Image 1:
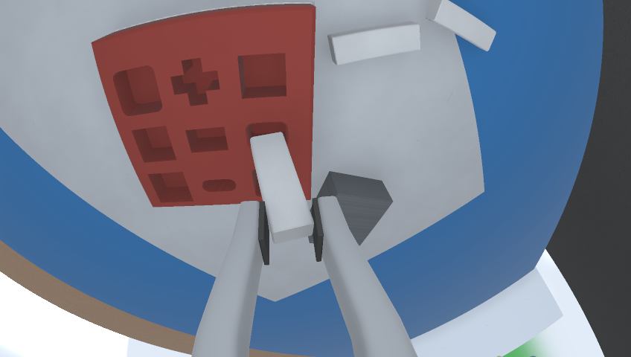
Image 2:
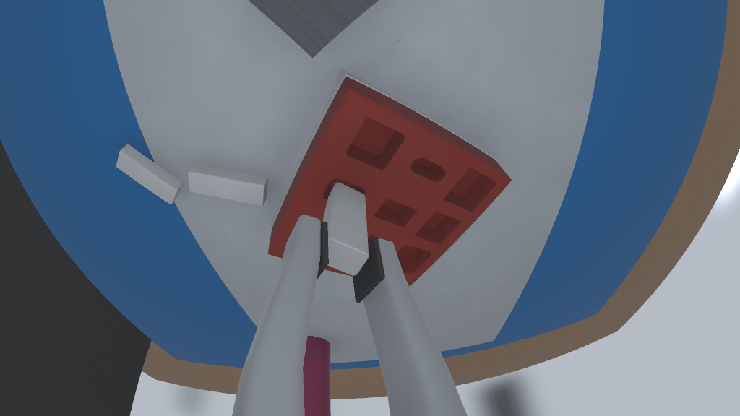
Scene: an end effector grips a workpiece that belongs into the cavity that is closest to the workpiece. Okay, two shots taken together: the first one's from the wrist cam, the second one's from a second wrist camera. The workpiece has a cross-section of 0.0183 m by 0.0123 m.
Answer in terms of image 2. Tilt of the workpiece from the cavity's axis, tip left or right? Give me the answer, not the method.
Right
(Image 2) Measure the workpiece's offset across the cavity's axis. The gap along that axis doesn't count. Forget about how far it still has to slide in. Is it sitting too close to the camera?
Yes
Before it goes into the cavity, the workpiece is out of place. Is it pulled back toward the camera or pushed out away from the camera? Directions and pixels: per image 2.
Pulled back
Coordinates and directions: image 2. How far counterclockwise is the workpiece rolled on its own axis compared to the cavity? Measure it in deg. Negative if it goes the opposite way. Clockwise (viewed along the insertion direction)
0
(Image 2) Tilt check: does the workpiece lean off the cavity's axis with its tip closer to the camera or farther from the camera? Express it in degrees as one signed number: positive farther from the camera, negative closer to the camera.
+15
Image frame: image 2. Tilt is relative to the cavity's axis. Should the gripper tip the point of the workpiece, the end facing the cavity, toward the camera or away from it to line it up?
Toward the camera
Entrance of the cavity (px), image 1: (267, 136)
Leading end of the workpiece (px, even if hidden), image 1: (266, 142)
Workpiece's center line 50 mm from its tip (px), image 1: (289, 219)
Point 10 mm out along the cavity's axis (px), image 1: (266, 145)
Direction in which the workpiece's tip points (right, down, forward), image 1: [-0.30, -0.76, 0.58]
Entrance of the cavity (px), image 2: (344, 195)
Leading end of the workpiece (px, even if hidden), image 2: (346, 197)
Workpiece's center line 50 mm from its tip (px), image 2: (342, 246)
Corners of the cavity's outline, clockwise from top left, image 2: (333, 178), (367, 191), (354, 210), (321, 198)
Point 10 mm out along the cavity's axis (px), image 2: (345, 206)
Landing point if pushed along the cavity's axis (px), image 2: (346, 193)
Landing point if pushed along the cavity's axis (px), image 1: (267, 138)
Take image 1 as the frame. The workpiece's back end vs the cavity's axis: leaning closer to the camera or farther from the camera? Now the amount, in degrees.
Farther, 9°
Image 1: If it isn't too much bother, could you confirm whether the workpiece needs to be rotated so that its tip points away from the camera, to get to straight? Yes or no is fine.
Yes
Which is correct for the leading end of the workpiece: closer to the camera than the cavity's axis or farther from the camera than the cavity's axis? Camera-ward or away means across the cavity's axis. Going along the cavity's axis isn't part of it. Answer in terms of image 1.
Farther
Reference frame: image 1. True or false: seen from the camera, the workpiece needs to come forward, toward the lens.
True
